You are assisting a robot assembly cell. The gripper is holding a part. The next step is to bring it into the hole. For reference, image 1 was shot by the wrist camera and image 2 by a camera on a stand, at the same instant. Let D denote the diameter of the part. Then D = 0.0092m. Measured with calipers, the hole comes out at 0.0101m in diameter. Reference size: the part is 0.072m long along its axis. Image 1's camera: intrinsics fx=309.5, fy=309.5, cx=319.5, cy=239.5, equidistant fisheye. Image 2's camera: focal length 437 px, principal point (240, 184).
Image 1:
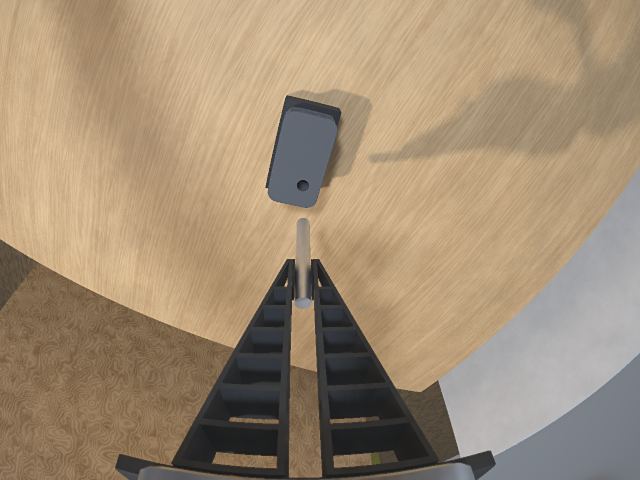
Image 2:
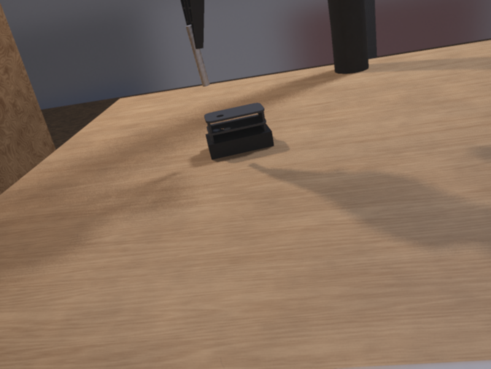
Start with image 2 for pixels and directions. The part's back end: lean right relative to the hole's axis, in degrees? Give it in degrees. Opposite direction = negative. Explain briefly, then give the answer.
Tip at (206, 85)
50 mm back along its center line: (194, 44)
If it were straight, that would be at (197, 43)
The difference has a component of 2.8 px left
At about 0.85 px/mm, that's 2.8 / 0.85 = 3.3 mm
Its back end leans asin(3.3 / 50) = 4° that way, so its tip points right
So: -4
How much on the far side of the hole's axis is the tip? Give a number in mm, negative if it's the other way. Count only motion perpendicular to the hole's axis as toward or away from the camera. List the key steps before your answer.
Image 2: tip at (206, 85), hole at (220, 115)
Image 1: tip at (303, 223), hole at (302, 185)
Let g be the gap along the axis, d the offset away from image 2's camera, and s the offset to the right in image 2
s ≈ -9.2 mm
In image 2 it looks 39.5 mm out along the axis: 0.96 g + 0.27 d = 39.5
In image 1 it looks 0.4 mm across the axis (right is positive): -0.96 d + 0.28 s = 0.4
Solving: g = 42.0 mm, d = -3.1 mm
So: -3.1
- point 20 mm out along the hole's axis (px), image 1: (302, 196)
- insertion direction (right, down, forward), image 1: [-0.04, -0.57, 0.82]
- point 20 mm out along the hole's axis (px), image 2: (216, 100)
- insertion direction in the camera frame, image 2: [0.17, 0.89, 0.42]
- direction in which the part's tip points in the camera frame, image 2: [0.24, 0.87, 0.44]
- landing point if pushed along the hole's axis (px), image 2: (213, 118)
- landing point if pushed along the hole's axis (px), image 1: (303, 196)
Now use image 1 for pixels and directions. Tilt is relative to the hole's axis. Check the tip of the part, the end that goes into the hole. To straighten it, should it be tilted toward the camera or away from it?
Away from it
